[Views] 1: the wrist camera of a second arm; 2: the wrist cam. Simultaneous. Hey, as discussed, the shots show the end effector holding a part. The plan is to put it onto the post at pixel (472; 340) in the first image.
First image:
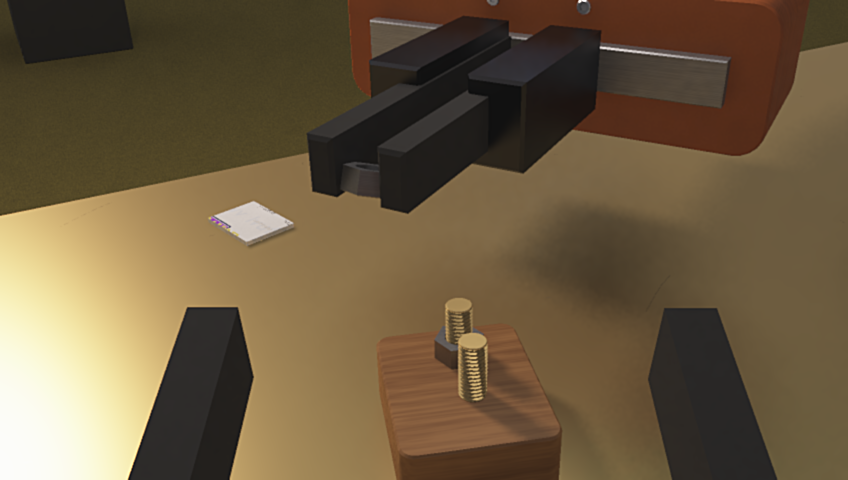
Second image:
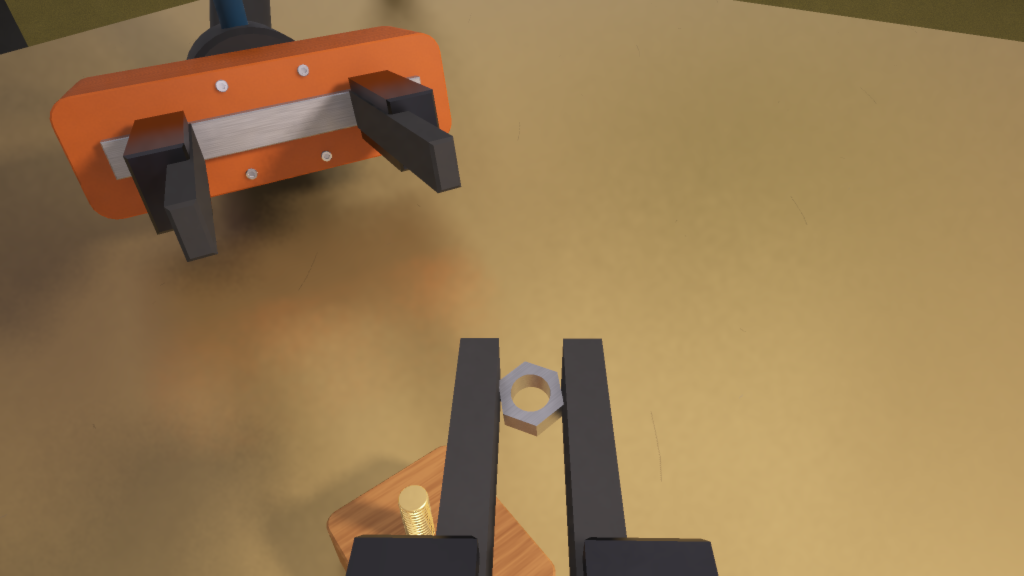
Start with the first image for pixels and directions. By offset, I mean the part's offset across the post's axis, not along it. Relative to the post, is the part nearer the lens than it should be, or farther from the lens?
Farther
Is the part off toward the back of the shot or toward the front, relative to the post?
Toward the back
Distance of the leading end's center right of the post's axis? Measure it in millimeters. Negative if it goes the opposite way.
-26.6
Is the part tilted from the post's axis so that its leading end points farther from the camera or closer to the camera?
Closer
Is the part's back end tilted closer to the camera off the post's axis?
No
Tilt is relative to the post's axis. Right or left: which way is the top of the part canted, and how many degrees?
Right, 10 degrees
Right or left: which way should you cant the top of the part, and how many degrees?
Left, 10 degrees
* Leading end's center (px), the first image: (368, 193)
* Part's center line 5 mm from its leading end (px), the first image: (370, 174)
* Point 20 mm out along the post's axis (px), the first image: (473, 276)
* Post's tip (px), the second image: (412, 497)
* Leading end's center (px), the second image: (531, 404)
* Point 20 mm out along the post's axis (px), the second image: (402, 451)
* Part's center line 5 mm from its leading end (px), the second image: (530, 395)
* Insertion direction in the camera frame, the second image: [0.02, 0.77, 0.64]
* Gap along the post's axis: 37.1 mm
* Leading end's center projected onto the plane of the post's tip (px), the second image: (531, 497)
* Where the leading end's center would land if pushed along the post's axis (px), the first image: (375, 312)
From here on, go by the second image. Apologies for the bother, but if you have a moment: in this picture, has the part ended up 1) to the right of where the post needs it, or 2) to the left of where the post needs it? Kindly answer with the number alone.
1
